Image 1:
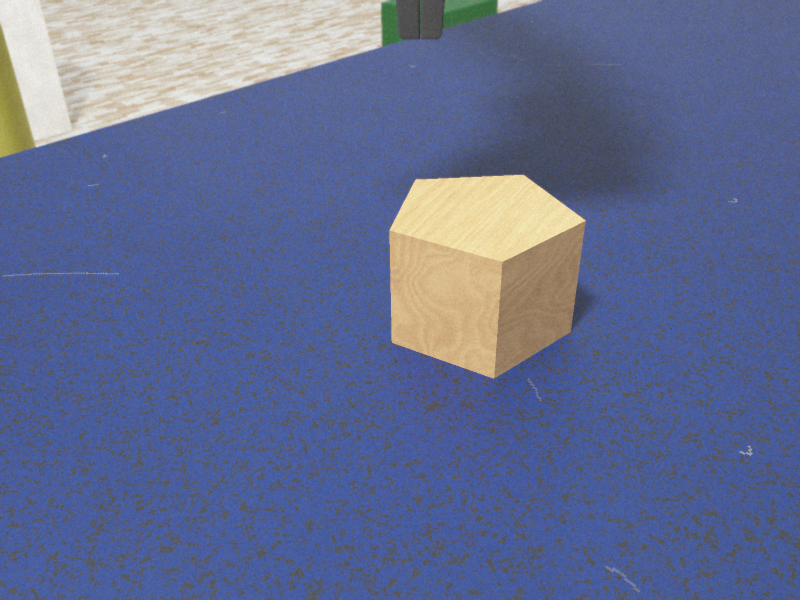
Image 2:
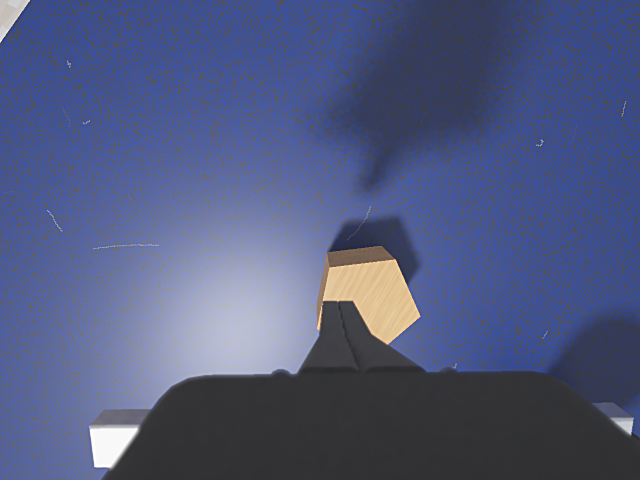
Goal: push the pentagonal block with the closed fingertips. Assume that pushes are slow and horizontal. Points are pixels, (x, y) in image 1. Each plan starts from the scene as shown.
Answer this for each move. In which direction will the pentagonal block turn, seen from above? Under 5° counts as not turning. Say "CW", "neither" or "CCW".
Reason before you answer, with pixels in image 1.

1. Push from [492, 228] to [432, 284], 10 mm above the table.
Center of mass: [479, 268]
Looking along the push, its line passes 18 mm right of the center of mass.
Pushing on the right turns it counterclockwise.
Answer: CCW

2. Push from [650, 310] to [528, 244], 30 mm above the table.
Center of mass: [479, 268]
Looking along the push, its line passes 14 mm right of the center of mass.
Pushing on the right turns it counterclockwise.
Answer: CCW

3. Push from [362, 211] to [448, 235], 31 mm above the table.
Center of mass: [479, 268]
The line of the push goes through the center of mass.
That leaves almost no lever to turn it.
Answer: neither

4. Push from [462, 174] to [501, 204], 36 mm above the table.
Center of mass: [479, 268]
Looking along the push, its line passes 16 mm left of the center of mass.
Pushing on the left turns it clockwise.
Answer: CW

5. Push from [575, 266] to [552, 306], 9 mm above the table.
Center of mass: [479, 268]
Looking along the push, its line passes 25 mm left of the center of mass.
Pushing on the left turns it clockwise.
Answer: CW

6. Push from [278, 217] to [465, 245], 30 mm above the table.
Center of mass: [479, 268]
The line of the push goes through the center of mass.
That leaves almost no lever to turn it.
Answer: neither

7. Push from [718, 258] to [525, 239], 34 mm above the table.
Center of mass: [479, 268]
The line of the push goes through the center of mass.
That leaves almost no lever to turn it.
Answer: neither
